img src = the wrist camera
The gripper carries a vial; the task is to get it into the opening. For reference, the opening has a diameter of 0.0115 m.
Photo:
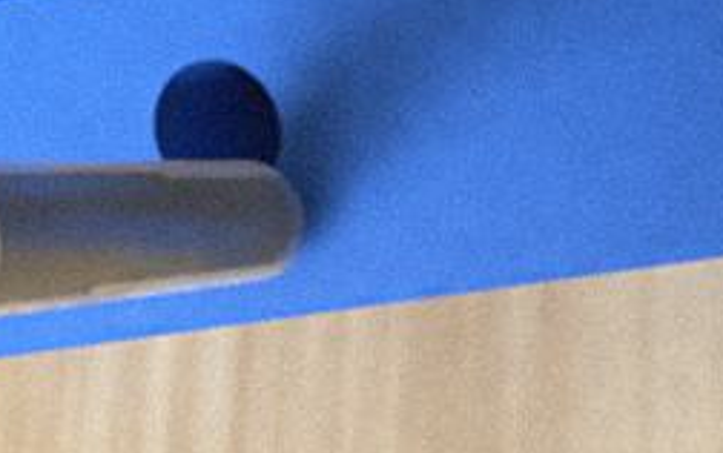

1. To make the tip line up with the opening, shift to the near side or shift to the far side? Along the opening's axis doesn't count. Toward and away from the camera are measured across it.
far side

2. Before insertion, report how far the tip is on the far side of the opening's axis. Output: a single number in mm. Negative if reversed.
-2

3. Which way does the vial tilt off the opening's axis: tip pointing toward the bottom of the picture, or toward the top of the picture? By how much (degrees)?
down, 3 degrees

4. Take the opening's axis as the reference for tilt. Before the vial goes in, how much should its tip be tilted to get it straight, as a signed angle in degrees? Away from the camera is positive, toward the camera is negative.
-4°

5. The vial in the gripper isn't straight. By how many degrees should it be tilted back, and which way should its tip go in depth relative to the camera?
4°, tip toward the camera

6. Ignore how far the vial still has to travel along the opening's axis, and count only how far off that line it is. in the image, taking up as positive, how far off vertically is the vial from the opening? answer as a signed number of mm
-8 mm

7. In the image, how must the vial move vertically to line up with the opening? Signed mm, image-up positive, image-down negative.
+8 mm
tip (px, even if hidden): [252, 220]
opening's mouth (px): [215, 129]
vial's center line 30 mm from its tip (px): [86, 231]
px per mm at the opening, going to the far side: 11.1
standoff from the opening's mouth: 2 mm
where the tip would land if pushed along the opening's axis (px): [262, 217]
